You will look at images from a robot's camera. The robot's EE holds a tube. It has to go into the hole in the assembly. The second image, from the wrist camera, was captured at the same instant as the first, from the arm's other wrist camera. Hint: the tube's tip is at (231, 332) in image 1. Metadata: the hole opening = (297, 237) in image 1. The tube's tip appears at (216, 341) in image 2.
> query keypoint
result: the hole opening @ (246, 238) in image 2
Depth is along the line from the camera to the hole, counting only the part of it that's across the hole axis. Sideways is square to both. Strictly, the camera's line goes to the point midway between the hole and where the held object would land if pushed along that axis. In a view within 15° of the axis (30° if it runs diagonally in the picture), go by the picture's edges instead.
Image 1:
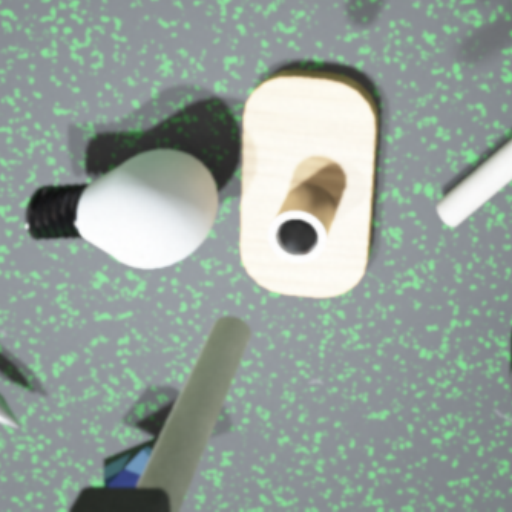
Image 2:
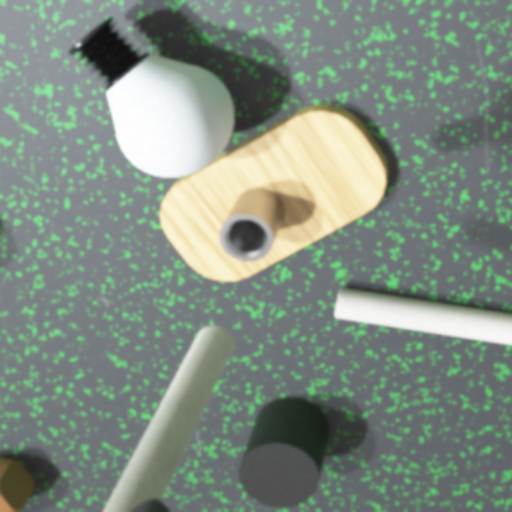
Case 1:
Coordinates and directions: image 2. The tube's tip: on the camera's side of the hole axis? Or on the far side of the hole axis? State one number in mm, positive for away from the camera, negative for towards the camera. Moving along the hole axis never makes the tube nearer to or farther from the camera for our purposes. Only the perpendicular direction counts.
-7
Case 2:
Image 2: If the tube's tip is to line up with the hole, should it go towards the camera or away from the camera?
away
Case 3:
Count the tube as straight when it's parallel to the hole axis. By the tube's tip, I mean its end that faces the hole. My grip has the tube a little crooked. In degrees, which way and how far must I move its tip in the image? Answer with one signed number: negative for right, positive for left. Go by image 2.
2°
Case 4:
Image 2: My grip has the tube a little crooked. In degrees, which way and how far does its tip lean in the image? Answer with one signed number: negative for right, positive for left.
-2°
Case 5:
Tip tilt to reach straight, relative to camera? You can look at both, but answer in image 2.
3° away from the camera.
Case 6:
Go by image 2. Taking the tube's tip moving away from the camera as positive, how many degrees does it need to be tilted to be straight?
3°
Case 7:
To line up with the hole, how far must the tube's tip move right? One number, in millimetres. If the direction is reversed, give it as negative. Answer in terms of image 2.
-3
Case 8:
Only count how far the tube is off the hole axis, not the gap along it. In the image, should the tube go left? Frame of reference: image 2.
Yes
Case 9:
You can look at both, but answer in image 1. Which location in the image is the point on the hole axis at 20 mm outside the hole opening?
(269, 298)
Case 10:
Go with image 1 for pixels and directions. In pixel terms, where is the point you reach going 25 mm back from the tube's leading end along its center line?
(172, 466)
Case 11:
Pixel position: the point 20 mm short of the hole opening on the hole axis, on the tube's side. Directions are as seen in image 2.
(217, 296)
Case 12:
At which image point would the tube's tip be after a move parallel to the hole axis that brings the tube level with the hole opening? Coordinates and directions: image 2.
(271, 218)
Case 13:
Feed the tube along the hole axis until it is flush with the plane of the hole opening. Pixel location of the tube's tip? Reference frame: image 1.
(292, 204)
